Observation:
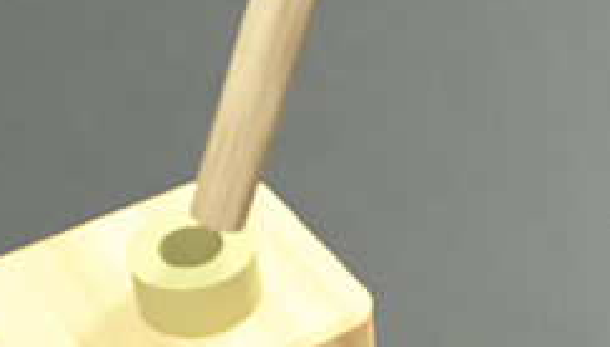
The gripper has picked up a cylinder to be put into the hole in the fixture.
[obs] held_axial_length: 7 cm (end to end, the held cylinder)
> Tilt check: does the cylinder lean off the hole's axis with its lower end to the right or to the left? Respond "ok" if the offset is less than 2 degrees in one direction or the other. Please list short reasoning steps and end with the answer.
Lower end at x=217, y=218
30 mm back along its center line: x=276, y=23
If it were straight, that would be at x=185, y=33
The difference has a component of 93.9 px to the right
At about 7.71 px/mm, that's 93.9 / 7.71 = 12.2 mm
Its top leans asin(12.2 / 30) = 24° that way, so its lower end points to the left
Answer: Left

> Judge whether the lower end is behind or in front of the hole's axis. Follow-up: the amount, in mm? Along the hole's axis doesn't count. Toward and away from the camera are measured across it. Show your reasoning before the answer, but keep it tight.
Lower end at x=217, y=218, hole at x=190, y=246
Gap along the axis ≈ 5.3 mm
Pushed straight in, it lands at x=222, y=247
Its miss has a component of 6.2 px toward the viewer
Scale that way ≈ 4.3 px/mm
Offset = 6.2 / 4.3 = 1.4 mm
Answer: In front, 1.4 mm

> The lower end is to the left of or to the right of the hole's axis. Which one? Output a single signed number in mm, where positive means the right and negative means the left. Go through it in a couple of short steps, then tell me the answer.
Lower end at x=217, y=218, hole at x=190, y=246
Gap along the axis ≈ 5.3 mm
Pushed straight in, it lands at x=222, y=247
Its miss has a component of 31.2 px to the right
Scale that way ≈ 6.95 px/mm
Offset = 31.2 / 6.95 = 4.5 mm
Answer: +4.5

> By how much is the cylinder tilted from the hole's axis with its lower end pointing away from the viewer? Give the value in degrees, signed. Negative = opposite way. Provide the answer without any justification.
-10
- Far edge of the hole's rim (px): x=187, y=225
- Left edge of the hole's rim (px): x=156, y=251
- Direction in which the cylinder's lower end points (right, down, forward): [-0.35, 0.83, 0.43]
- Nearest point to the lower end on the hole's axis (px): x=184, y=217
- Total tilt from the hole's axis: 26 degrees
